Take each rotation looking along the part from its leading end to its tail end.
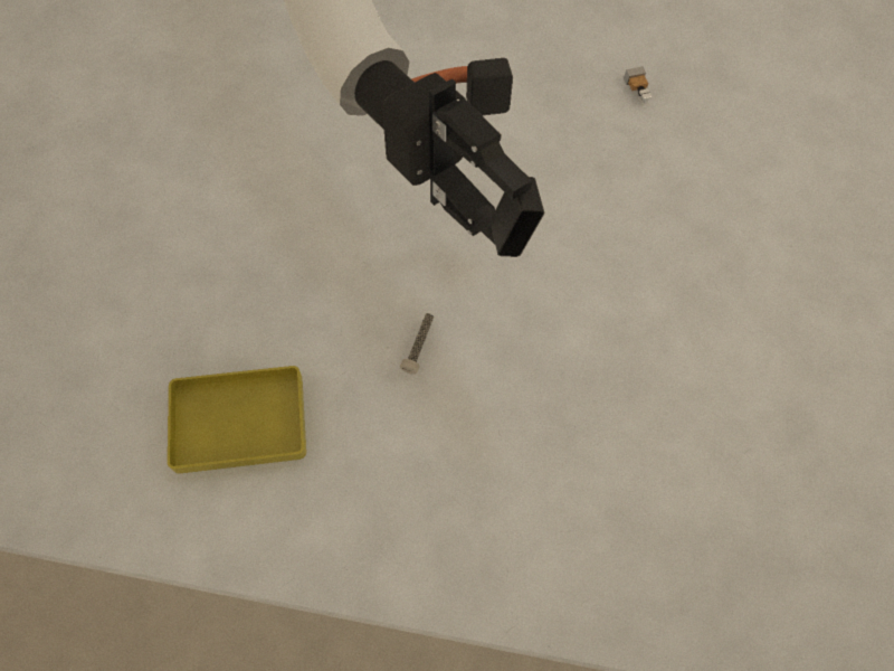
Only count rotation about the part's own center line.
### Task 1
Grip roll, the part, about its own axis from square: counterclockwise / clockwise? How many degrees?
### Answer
clockwise, 16 deg
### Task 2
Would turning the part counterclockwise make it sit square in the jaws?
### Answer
yes
